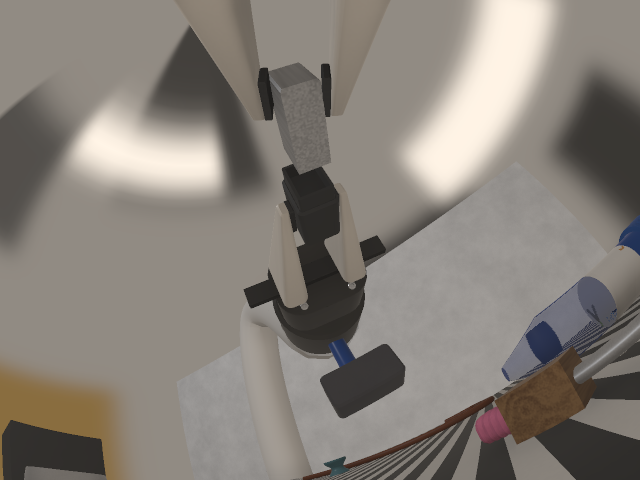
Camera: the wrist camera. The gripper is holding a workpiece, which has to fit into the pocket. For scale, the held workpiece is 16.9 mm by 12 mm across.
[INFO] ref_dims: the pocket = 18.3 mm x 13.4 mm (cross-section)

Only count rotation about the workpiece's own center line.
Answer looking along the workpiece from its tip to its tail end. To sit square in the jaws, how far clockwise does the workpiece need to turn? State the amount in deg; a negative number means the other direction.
-21
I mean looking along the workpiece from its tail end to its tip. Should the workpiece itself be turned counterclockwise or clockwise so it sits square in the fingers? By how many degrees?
clockwise, 21 degrees
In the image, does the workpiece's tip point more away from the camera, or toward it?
away
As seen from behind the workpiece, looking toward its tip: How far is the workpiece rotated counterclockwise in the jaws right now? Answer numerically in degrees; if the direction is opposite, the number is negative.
+21
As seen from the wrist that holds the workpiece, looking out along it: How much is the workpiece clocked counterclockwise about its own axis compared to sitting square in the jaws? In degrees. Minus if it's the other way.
+21
